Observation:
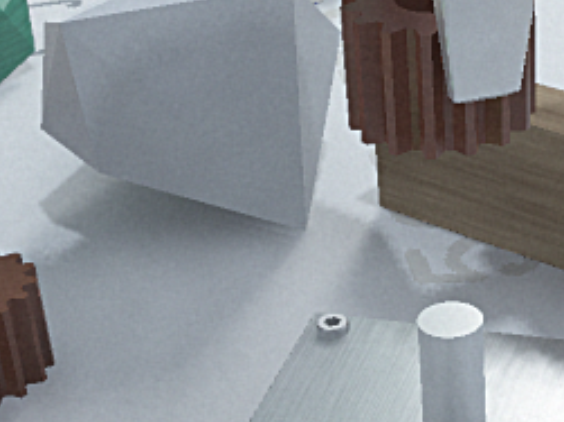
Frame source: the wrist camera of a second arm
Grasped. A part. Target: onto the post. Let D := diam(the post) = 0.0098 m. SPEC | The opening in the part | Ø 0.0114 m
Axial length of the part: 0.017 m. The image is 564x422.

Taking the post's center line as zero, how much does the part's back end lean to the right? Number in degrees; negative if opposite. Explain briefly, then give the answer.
Lower end at [441, 115]
10 mm back along its center line: [438, 47]
If it were straight, that would be at [438, 47]
The difference has a component of 0.2 px to the right
At about 7.45 px/mm, that's 0.2 / 7.45 = 0.0 mm
Its back end leans asin(0.0 / 10) = 0° that way
Final answer: 0
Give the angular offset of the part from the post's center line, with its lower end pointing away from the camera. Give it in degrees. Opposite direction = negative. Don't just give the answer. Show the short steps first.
If it were straight, the part would be seen about 64° from end-on
It's seen about 64° from end-on
Its back end leans 64 - 64 = 0°
Final answer: 0
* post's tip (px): [450, 319]
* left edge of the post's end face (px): [417, 321]
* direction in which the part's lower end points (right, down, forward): [0.08, 0.80, 0.60]
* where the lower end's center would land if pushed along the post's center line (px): [450, 317]
